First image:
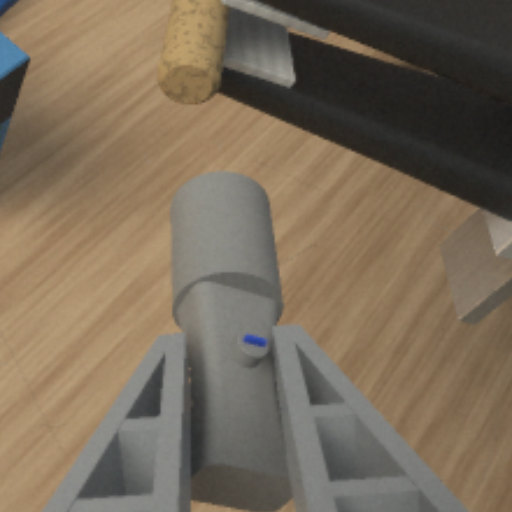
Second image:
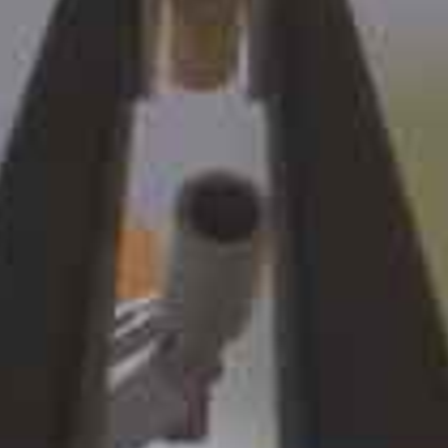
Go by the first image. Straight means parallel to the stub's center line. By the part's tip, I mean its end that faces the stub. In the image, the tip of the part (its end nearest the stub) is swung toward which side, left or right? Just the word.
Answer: left
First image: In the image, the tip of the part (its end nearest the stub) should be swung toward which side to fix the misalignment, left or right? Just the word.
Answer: right
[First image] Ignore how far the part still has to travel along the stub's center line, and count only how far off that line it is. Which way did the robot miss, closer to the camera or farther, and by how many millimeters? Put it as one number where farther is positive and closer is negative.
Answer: +6 mm
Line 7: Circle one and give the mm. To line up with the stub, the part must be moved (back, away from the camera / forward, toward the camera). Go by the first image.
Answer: Forward, toward the camera, 6 mm
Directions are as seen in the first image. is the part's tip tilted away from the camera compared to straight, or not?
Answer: yes
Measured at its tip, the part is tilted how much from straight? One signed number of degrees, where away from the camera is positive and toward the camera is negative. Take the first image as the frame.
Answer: +5°
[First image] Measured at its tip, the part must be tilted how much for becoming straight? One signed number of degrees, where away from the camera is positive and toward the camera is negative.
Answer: -5°
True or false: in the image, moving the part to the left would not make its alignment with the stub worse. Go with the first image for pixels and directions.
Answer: True
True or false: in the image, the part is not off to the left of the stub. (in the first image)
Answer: True
